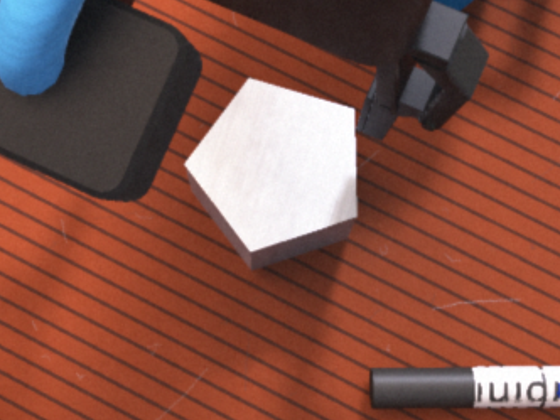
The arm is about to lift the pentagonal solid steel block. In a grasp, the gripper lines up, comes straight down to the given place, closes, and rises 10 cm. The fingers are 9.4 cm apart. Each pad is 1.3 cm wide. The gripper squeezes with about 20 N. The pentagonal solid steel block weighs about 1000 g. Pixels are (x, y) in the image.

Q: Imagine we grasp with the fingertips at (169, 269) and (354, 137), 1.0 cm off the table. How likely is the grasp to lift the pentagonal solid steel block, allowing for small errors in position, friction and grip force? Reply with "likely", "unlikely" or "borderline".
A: borderline
